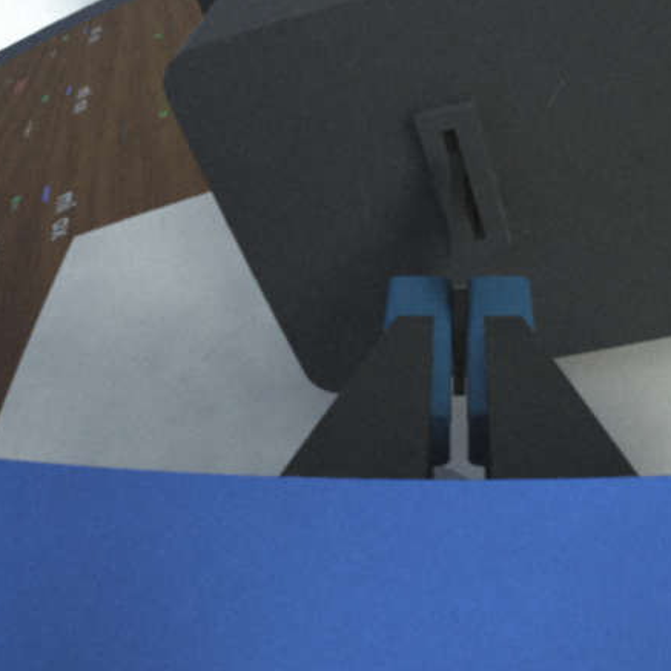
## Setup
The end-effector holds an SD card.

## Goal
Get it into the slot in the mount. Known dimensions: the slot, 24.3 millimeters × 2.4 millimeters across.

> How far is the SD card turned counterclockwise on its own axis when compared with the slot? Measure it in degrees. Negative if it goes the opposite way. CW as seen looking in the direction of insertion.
-14
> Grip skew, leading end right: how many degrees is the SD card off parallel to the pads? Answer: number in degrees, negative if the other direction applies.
-1
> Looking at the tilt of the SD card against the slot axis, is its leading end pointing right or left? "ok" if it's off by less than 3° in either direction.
ok
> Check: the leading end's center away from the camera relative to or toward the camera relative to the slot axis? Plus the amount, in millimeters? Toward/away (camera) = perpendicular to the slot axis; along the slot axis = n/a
0 mm
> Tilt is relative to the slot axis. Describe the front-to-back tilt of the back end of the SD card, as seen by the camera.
Leaning away from the camera
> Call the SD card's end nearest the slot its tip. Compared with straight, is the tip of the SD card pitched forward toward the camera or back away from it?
The tip is pitched forward toward the camera.
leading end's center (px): x=457, y=207
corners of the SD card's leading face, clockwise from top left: x=450, y=151, x=463, y=150, x=462, y=258, x=451, y=258
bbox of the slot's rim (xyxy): [440, 128, 486, 240]
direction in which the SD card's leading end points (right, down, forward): [-0.01, -0.70, 0.72]
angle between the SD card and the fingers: 8°
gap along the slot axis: 6 mm
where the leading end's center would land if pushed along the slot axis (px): x=457, y=187
